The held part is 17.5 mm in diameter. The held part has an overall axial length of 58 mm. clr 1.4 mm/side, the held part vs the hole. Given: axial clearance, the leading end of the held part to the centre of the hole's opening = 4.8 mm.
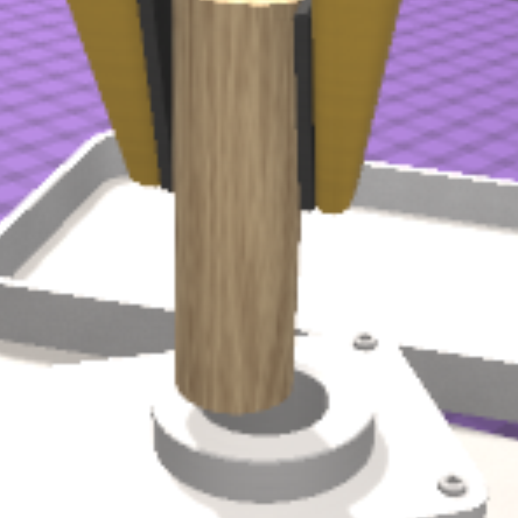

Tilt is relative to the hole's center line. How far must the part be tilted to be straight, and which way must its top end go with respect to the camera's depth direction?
2.3 degrees, top end toward the camera
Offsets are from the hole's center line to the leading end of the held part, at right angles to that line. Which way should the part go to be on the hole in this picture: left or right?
right
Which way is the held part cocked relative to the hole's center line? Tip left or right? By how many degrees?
1.6° left
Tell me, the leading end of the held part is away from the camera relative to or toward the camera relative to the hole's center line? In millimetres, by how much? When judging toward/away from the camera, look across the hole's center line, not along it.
4.2 mm toward
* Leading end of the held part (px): (234, 382)
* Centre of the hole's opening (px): (264, 394)
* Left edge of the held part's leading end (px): (175, 381)
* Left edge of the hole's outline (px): (199, 394)
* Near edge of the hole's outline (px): (265, 431)
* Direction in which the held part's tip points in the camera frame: [-0.09, 0.85, 0.52]
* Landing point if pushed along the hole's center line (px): (234, 409)
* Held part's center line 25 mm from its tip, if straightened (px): (232, 232)
